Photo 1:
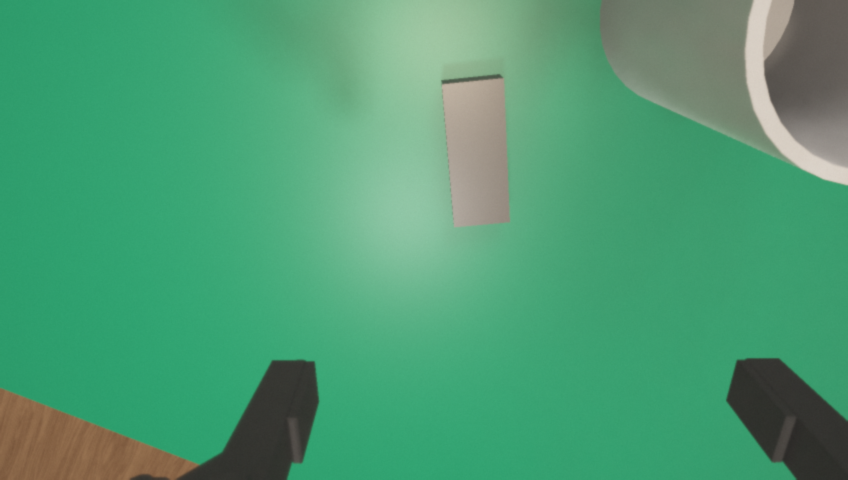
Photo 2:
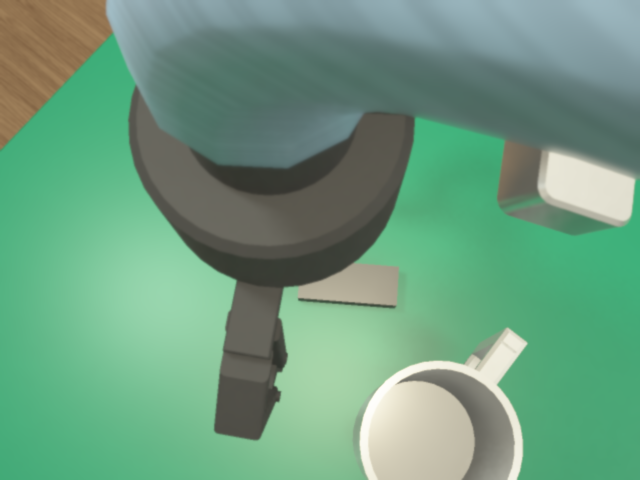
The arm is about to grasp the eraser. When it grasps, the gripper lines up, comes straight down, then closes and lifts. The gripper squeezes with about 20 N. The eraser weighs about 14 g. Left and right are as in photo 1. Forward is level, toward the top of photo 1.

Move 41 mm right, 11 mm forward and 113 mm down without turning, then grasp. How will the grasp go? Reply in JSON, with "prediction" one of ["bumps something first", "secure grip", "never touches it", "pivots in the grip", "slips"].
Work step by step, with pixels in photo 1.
Open fingertips: (461, 190) and (698, 188)
Their height above the table: 1 mm
Way in: a finger hits the eraser at (458, 212).
Answer: {"prediction": "bumps something first"}
